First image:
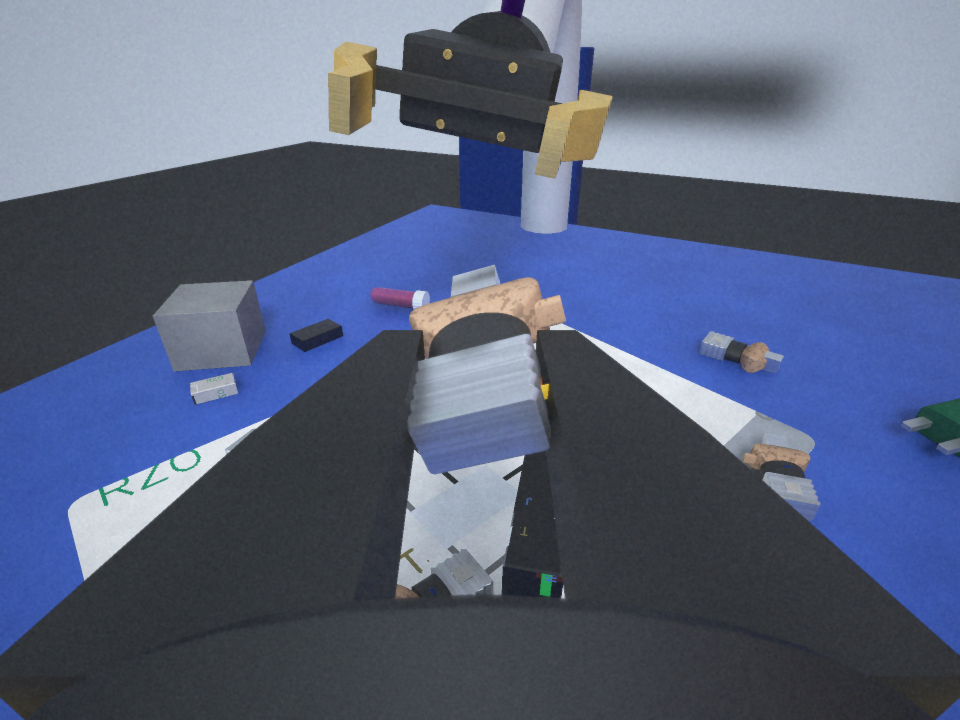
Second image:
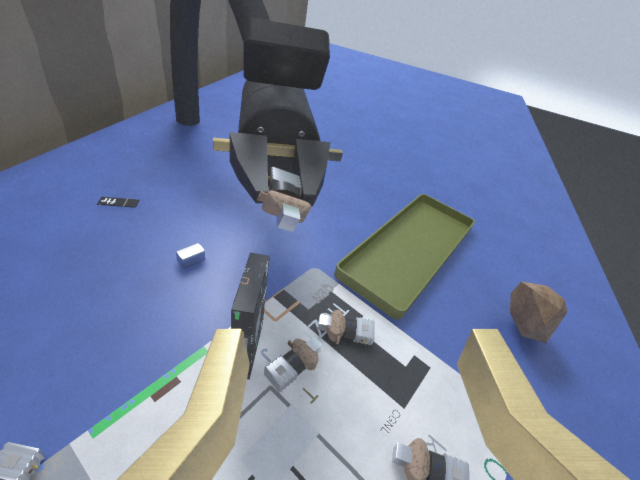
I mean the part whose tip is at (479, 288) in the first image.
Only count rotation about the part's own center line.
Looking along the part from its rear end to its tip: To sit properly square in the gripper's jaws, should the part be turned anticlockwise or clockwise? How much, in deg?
clockwise, 16.8°
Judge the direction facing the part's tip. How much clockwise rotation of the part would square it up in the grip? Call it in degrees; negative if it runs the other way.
-16.8
